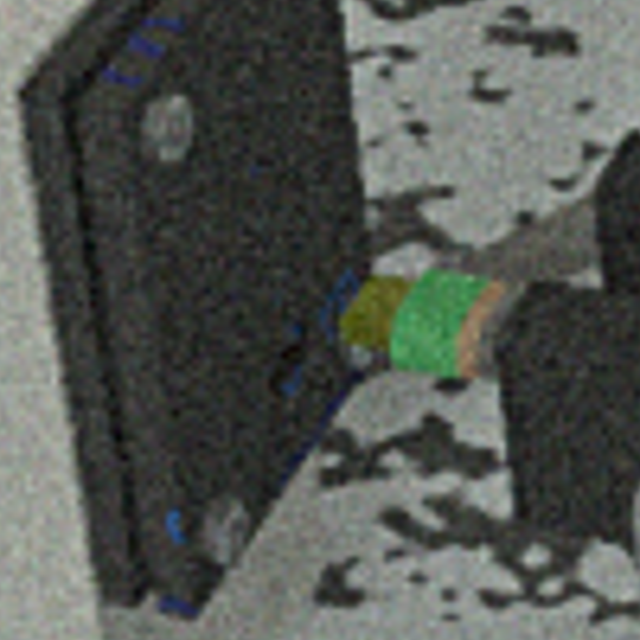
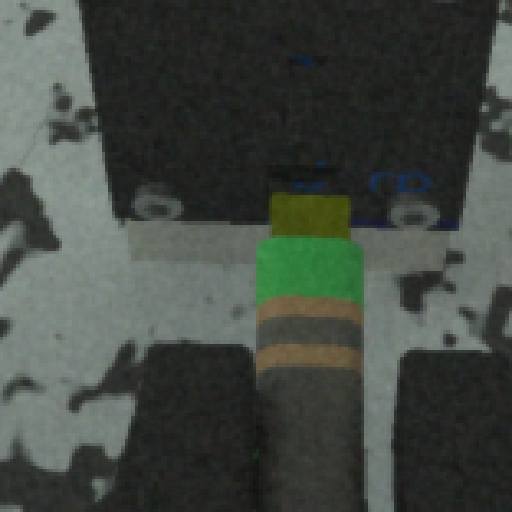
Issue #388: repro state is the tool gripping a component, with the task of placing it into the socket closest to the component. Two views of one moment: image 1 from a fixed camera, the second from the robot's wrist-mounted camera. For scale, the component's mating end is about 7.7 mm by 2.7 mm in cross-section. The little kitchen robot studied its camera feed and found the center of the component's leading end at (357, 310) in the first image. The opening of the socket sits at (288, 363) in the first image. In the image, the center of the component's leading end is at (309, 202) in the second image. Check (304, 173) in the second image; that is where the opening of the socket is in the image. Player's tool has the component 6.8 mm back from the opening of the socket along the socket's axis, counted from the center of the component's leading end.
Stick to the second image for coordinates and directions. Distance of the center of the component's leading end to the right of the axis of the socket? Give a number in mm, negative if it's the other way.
0.6
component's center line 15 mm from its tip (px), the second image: (310, 356)
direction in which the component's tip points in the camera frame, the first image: [-0.93, -0.13, 0.33]
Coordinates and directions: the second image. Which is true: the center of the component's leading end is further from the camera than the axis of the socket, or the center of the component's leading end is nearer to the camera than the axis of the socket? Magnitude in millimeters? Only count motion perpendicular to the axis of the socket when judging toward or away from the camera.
6.5 mm nearer
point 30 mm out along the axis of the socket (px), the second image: (299, 484)
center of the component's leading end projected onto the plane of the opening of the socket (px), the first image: (282, 297)
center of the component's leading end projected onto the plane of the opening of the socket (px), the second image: (310, 140)
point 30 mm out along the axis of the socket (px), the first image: (620, 424)
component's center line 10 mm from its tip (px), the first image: (468, 328)
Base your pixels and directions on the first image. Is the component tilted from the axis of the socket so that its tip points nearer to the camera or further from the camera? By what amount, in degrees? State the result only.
0°
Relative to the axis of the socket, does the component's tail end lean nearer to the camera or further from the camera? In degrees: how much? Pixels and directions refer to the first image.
0°
